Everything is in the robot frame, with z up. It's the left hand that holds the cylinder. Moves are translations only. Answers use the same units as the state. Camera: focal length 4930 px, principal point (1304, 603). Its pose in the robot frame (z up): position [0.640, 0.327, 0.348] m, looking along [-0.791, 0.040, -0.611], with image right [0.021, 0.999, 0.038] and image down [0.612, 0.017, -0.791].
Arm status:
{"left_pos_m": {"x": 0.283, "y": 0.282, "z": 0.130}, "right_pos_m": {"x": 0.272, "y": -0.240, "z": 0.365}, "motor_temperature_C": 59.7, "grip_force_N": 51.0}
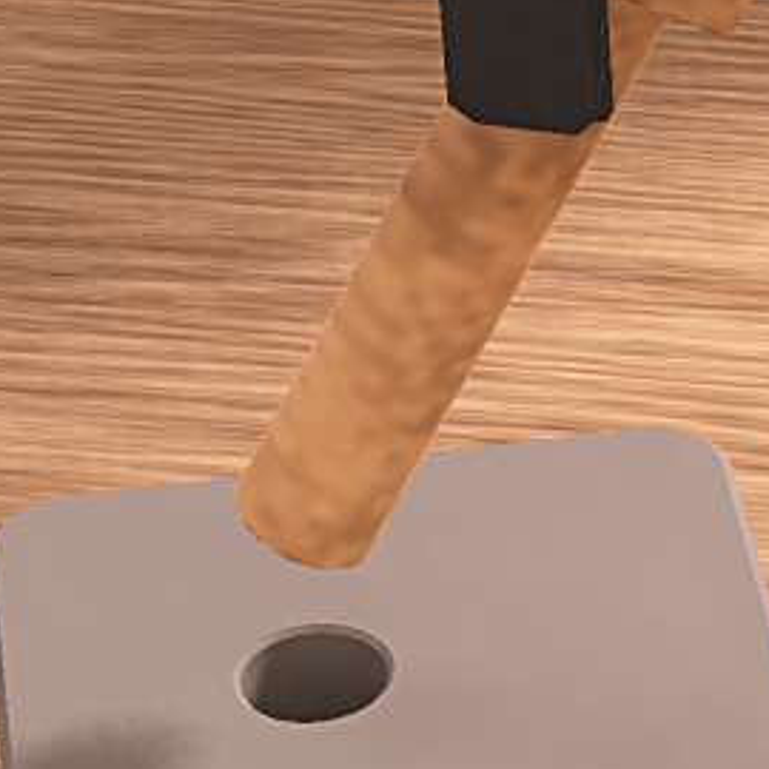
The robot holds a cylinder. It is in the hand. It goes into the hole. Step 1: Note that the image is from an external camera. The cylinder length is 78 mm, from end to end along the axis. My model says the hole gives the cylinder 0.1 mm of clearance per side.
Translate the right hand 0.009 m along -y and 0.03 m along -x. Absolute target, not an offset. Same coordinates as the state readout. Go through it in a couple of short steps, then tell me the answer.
Now at {"x": 0.272, "y": -0.240, "z": 0.365}
Move by {"x": -0.030, "y": -0.009, "z": 0.000}
x: 0.272 - 0.030 = 0.242
y: -0.240 - 0.009 = -0.249
z: 0.365 + 0.000 = 0.365
=> {"x": 0.242, "y": -0.249, "z": 0.365}
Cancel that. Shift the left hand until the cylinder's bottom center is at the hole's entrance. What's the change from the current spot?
{"x": 0.000, "y": 0.000, "z": -0.016}
